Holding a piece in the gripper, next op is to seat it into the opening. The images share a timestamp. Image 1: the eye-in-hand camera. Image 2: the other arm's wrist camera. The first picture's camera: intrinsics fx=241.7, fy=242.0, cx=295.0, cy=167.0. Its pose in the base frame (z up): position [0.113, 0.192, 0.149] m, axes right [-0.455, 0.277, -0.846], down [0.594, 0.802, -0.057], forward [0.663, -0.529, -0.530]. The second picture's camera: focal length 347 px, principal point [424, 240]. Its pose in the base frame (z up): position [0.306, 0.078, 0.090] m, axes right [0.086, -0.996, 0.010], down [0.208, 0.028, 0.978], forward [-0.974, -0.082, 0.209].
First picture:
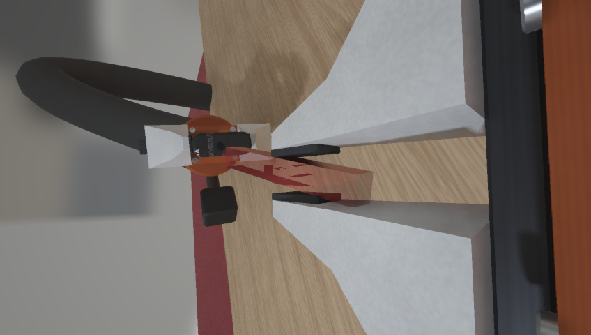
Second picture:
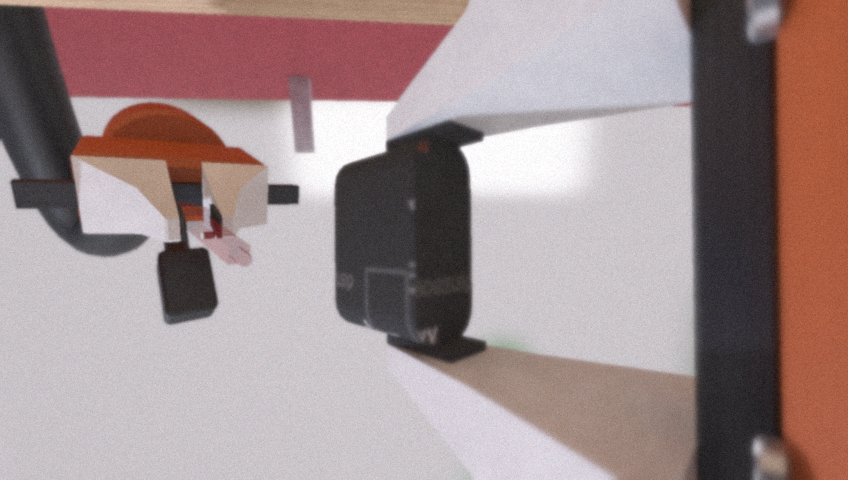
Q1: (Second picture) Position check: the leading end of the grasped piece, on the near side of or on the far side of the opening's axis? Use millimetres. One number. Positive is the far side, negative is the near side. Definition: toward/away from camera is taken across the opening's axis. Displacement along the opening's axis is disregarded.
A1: -4.3
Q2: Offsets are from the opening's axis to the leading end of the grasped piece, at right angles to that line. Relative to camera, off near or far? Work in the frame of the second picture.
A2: Near
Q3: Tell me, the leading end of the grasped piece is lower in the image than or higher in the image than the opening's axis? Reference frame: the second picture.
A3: Lower
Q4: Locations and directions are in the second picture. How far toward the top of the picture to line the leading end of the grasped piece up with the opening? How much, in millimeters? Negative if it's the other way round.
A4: 4.5
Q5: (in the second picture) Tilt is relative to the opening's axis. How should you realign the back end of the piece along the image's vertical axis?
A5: Tilt it down
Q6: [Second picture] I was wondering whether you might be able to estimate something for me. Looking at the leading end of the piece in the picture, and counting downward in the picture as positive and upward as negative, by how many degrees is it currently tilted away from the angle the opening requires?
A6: +19°
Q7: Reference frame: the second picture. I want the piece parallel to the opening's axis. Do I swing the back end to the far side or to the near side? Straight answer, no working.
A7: Far side
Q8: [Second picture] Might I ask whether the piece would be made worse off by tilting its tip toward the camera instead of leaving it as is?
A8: No
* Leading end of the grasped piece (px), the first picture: [227, 154]
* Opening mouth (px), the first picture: [220, 146]
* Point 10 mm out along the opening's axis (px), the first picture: [222, 145]
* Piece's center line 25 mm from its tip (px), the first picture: [264, 164]
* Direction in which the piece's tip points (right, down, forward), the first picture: [-0.68, -0.16, 0.71]
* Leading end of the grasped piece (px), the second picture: [246, 260]
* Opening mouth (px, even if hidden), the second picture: [355, 249]
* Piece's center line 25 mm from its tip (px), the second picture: [216, 236]
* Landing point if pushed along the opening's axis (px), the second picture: [337, 269]
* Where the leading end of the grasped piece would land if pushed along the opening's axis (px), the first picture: [214, 153]
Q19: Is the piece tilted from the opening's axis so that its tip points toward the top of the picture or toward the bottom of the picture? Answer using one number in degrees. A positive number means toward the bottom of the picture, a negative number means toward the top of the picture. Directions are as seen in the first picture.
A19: -7
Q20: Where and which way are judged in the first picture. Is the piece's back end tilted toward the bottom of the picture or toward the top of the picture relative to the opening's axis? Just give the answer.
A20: Down
